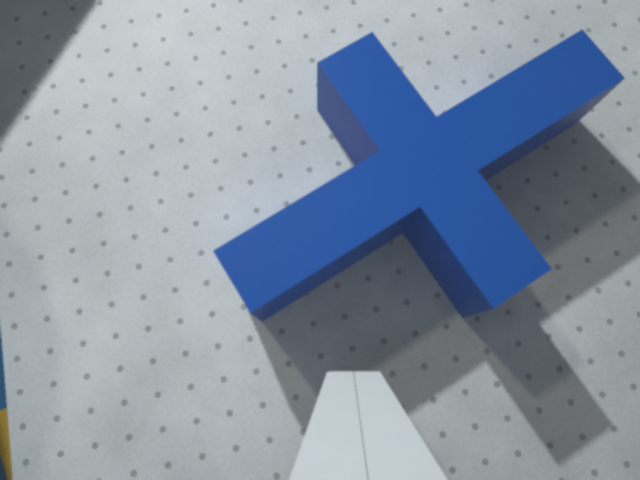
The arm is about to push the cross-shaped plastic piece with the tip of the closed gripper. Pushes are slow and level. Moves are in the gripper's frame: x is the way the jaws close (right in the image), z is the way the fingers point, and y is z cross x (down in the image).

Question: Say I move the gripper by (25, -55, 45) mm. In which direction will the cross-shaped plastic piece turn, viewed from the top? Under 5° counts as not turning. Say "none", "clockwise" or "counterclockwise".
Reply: none

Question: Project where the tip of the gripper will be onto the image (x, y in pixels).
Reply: (429, 144)

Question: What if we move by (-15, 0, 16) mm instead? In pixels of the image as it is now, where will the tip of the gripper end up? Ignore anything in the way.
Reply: (299, 345)

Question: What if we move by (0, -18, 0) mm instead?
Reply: (354, 329)

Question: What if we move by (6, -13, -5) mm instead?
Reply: (377, 355)
